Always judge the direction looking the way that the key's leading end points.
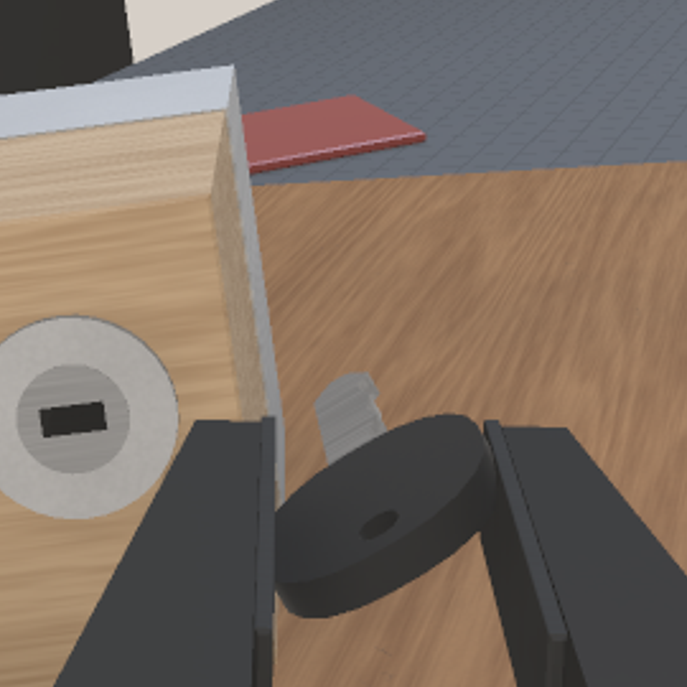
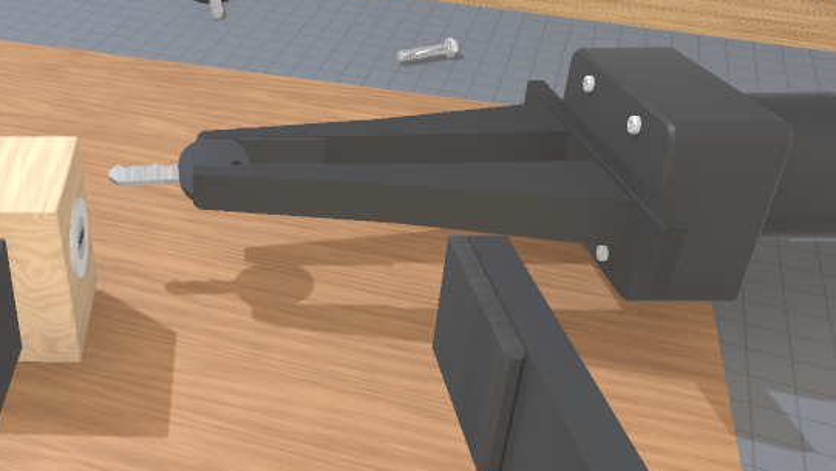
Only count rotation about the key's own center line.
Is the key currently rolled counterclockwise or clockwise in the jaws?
Counterclockwise
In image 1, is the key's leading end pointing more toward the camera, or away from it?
Away
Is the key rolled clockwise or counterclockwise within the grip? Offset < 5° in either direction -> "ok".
Counterclockwise
